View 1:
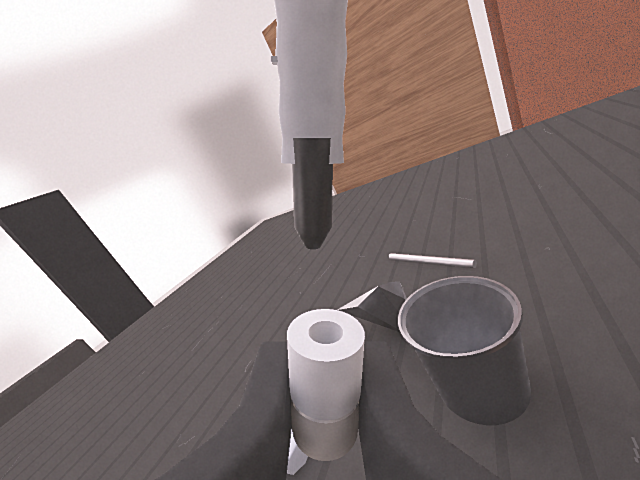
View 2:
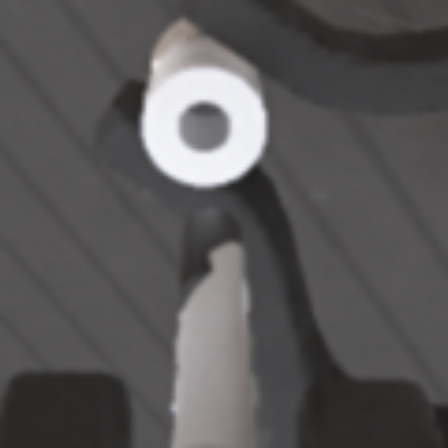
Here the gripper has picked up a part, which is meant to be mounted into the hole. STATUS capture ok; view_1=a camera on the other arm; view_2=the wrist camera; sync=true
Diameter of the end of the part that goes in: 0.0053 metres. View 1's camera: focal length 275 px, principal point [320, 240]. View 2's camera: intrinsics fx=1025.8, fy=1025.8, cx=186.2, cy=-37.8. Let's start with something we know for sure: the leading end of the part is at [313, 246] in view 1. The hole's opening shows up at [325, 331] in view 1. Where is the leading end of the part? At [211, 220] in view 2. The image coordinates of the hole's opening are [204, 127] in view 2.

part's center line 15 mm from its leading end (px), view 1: [312, 135]
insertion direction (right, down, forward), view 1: [0.00, 0.93, 0.36]
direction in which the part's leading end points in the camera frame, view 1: [0.00, 0.93, 0.36]
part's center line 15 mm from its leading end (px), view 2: [212, 304]
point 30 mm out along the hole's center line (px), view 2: [203, 259]
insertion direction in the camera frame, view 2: [0.02, -0.20, 0.98]
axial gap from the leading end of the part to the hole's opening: 16.9 mm
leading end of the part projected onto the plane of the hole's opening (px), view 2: [210, 151]
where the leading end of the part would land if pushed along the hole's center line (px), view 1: [314, 340]
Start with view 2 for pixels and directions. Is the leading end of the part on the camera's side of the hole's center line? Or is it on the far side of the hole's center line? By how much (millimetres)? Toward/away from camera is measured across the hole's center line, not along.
2.8 mm to the far side
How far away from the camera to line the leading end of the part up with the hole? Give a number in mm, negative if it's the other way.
-2.8
